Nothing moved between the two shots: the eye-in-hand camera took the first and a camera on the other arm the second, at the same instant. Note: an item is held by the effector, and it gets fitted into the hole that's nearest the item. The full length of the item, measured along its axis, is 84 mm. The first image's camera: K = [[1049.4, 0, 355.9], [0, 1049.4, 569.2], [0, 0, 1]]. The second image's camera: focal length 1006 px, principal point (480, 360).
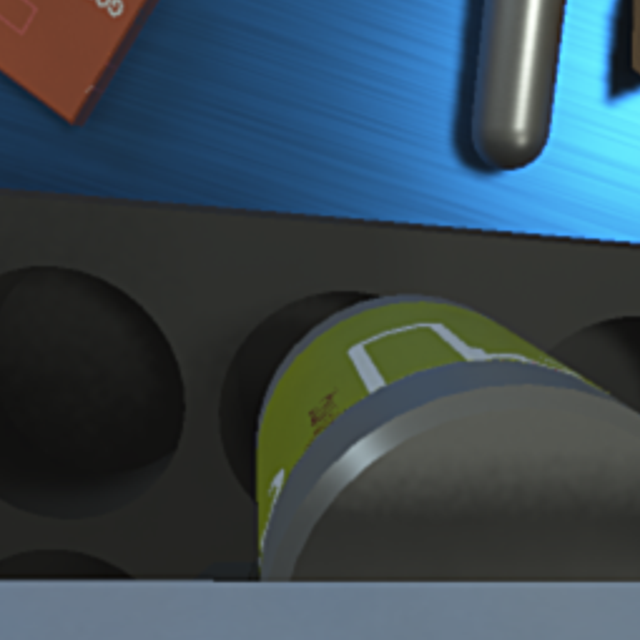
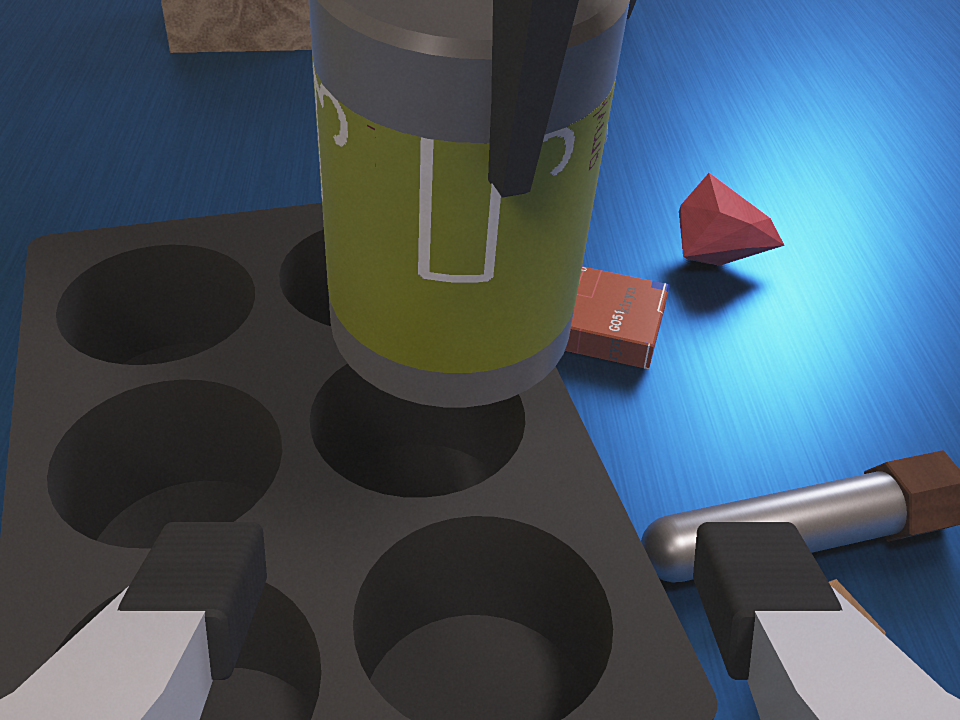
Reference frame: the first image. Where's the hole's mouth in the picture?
(345, 420)
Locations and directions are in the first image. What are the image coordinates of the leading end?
(403, 443)
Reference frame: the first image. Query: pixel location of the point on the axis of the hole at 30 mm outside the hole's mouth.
(343, 454)
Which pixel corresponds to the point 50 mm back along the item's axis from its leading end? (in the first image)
(452, 531)
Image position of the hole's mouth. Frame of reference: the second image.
(418, 415)
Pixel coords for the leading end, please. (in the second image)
(450, 322)
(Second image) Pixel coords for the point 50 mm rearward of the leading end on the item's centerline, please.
(461, 136)
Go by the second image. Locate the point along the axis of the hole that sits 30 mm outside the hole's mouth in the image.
(417, 326)
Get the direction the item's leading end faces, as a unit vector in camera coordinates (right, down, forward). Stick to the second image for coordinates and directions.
[-0.06, 0.68, 0.73]
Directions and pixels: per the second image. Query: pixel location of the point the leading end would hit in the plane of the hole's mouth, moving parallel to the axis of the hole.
(447, 441)
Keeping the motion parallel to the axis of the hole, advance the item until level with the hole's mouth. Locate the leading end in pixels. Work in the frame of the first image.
(396, 401)
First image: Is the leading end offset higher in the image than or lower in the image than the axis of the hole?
higher
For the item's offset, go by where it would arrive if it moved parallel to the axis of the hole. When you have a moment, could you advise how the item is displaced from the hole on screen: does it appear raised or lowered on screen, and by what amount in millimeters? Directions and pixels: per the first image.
Raised, 4.3 mm
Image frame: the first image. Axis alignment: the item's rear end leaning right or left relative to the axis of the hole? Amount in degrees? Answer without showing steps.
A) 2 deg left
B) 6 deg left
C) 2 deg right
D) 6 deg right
D
